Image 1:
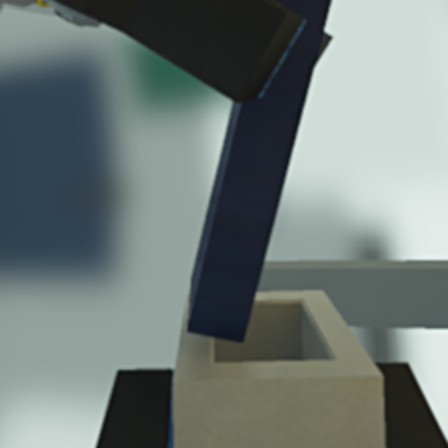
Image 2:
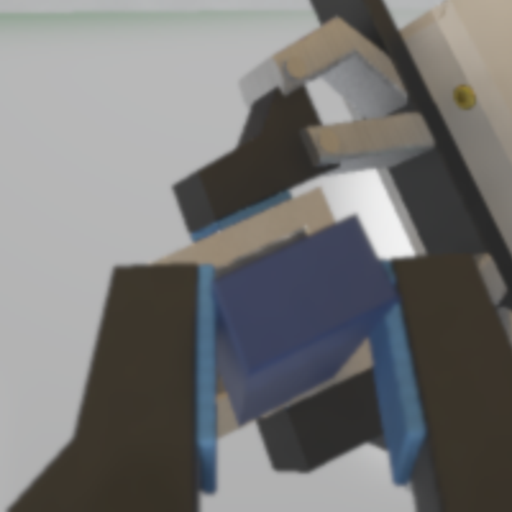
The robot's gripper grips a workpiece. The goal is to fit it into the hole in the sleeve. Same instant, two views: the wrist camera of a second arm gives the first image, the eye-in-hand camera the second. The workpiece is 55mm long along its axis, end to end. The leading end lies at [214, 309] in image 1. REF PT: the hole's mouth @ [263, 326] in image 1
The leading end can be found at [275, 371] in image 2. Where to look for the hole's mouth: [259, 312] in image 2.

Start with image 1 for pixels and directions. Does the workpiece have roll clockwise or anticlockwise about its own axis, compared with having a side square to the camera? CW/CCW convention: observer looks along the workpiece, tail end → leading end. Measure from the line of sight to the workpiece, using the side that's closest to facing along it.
Anticlockwise
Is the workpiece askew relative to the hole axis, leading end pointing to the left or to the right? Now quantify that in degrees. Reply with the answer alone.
Left, 14°
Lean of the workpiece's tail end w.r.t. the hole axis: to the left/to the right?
Right
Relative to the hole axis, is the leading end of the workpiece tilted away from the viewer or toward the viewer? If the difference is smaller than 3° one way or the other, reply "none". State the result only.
Away
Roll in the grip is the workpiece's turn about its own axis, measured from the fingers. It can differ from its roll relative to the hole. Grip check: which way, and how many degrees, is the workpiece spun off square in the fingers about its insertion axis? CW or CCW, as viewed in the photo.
CCW 22°
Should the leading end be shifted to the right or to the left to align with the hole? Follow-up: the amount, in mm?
Right, 8 mm
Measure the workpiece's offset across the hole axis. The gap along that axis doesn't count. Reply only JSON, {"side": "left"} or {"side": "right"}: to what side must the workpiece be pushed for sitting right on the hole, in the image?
{"side": "right"}
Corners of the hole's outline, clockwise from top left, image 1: [213, 302], [301, 300], [332, 358], [213, 361]
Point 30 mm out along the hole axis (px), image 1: [259, 134]
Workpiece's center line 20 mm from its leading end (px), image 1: [243, 190]
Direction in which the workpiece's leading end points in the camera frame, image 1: [-0.22, 0.96, 0.16]
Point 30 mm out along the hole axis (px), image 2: [244, 349]
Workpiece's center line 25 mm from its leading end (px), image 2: [285, 343]
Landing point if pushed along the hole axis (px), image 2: [275, 367]
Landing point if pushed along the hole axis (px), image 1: [214, 325]
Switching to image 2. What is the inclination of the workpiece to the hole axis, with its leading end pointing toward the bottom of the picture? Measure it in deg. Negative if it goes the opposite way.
+17
